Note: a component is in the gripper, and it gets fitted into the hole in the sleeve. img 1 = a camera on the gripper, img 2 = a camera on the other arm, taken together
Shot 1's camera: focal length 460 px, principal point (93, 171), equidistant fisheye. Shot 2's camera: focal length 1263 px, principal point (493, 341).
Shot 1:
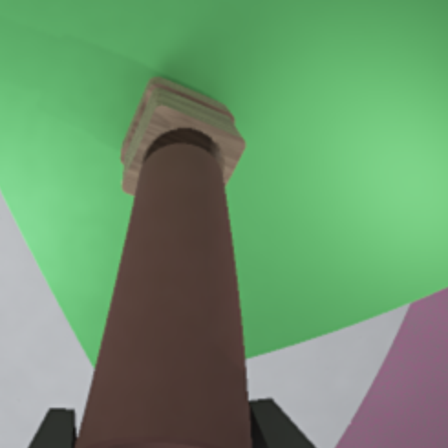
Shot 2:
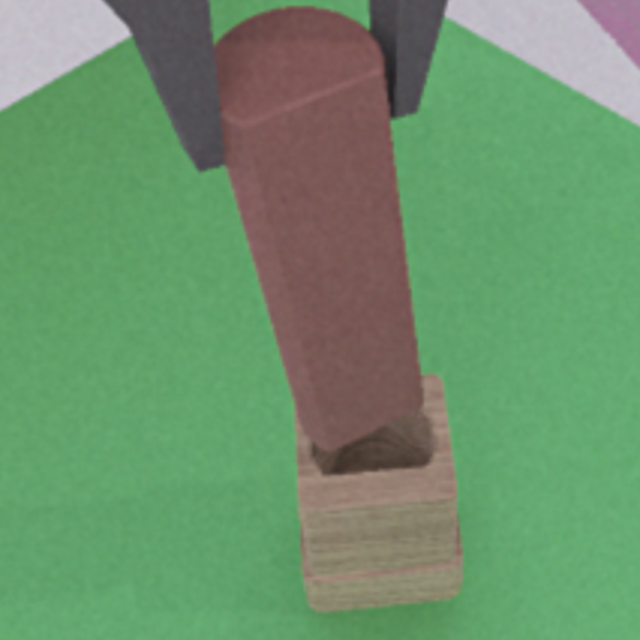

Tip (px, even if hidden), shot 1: (181, 182)
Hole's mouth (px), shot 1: (183, 166)
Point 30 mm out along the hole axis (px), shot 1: (190, 197)
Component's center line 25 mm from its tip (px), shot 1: (180, 216)
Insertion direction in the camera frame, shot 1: [0.09, -0.38, 0.92]
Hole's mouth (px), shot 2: (373, 439)
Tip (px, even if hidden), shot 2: (360, 403)
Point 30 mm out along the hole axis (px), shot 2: (368, 371)
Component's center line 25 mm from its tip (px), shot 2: (350, 350)
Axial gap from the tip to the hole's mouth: 18 mm
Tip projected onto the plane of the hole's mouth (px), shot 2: (364, 442)
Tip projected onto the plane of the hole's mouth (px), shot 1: (177, 165)
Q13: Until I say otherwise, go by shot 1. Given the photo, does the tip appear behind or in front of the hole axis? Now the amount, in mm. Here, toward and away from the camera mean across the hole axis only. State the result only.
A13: In front, 1 mm
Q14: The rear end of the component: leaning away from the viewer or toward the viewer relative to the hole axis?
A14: Away
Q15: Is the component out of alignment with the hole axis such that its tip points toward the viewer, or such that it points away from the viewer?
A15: Toward
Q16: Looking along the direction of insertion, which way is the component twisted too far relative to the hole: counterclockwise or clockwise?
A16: counterclockwise
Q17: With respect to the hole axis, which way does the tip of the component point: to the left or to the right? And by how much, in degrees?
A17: Right, 6°
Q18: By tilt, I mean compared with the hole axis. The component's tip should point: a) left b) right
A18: a
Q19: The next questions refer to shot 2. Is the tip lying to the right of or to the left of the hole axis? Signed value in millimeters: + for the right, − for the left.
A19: -2
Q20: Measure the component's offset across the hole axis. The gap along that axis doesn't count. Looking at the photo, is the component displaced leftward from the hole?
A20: Yes
